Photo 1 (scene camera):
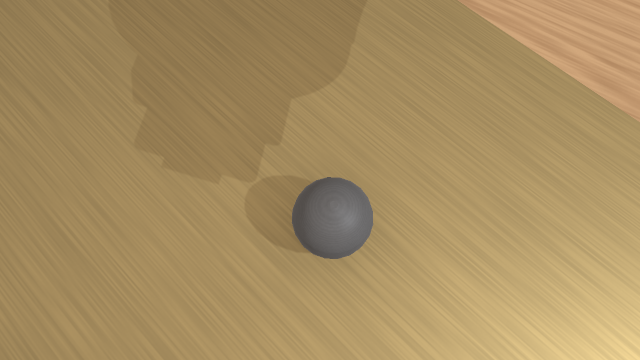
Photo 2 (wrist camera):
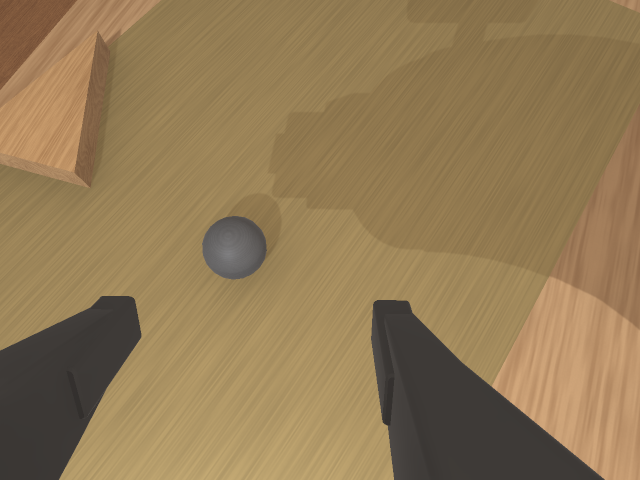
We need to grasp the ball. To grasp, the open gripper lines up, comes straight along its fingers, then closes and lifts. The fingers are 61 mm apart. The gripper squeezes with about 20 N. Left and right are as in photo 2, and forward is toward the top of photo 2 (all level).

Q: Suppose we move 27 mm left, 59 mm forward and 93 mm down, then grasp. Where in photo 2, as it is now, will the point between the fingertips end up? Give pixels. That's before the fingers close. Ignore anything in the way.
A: [236, 243]

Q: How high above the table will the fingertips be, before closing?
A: 21 mm

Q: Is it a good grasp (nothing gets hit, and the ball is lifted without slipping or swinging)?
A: Yes
